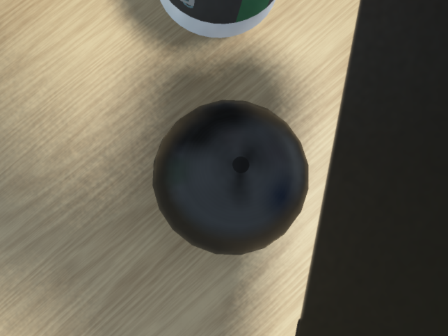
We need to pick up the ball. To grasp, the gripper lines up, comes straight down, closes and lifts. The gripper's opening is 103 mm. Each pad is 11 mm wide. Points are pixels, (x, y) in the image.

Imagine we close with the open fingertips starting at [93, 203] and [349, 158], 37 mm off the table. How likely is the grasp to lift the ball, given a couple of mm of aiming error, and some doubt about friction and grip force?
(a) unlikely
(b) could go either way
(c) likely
c
